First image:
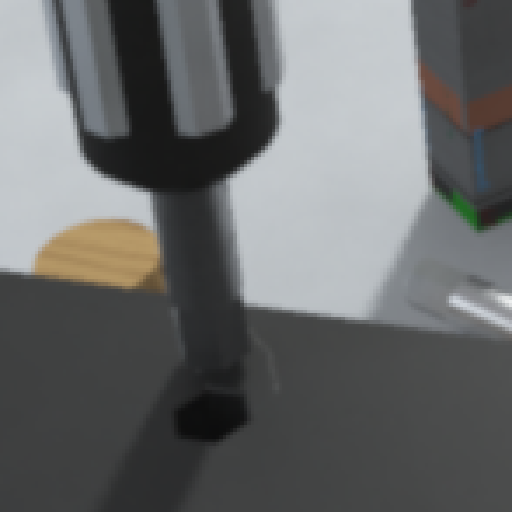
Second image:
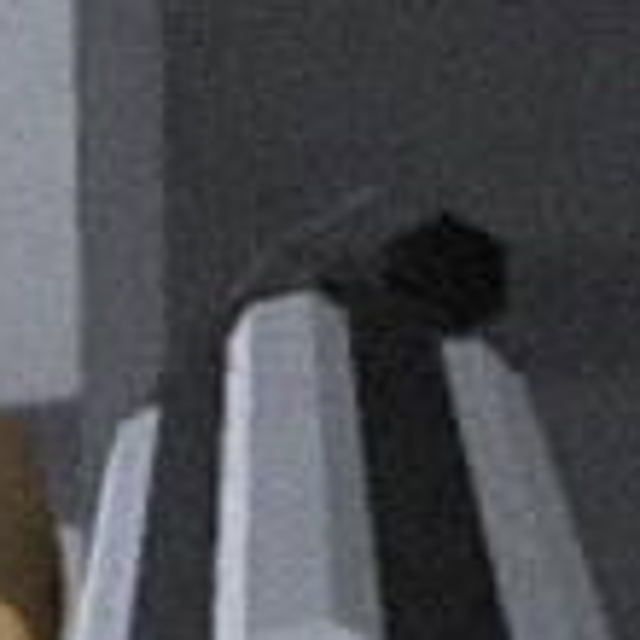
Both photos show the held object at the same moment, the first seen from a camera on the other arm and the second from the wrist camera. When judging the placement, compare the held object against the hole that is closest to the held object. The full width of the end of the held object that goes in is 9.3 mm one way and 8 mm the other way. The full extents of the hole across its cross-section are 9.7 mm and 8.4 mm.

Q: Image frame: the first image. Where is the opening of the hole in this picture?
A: (211,413)
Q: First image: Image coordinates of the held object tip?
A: (214,352)
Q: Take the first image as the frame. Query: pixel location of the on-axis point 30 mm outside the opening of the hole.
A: (174,218)
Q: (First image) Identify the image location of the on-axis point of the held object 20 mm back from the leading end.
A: (194,221)
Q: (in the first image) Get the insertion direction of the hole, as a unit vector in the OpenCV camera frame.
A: [0.05, 0.83, 0.55]
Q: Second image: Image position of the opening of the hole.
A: (446,279)
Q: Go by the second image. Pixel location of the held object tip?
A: (319,327)
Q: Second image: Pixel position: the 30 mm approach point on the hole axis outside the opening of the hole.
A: (499,400)
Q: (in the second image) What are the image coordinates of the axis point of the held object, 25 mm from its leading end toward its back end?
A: (327,432)
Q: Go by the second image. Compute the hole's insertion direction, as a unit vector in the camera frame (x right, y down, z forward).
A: [0.02, -0.25, 0.97]
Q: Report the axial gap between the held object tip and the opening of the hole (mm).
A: 1.3
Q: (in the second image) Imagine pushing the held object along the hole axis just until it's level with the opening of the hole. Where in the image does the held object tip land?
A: (318,322)
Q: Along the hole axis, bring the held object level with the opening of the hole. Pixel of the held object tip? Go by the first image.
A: (216,360)
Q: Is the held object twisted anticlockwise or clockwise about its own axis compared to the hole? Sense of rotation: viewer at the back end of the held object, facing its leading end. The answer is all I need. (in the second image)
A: Anticlockwise
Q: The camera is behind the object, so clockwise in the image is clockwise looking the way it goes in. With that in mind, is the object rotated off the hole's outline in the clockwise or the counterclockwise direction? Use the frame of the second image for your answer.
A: It's rotated off in the counterclockwise direction.
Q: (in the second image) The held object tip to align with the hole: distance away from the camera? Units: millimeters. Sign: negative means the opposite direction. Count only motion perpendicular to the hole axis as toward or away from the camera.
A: -0.1
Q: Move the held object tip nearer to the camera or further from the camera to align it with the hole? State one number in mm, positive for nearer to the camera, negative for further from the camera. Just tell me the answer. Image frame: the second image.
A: 0.1
